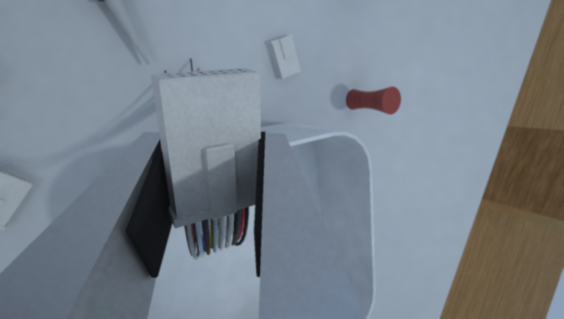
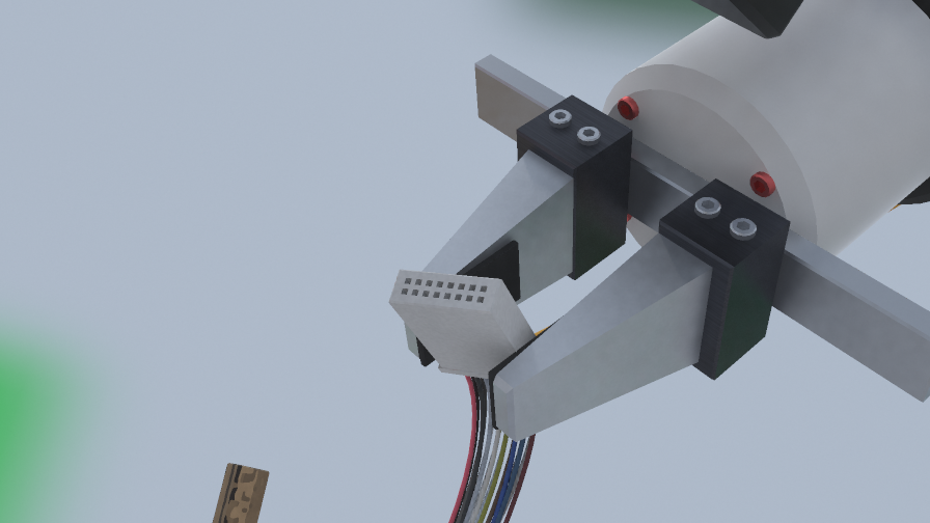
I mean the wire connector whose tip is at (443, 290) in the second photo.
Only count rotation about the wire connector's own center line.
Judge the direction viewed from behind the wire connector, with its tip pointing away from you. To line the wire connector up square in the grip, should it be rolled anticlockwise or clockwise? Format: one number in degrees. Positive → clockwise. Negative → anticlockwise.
-30
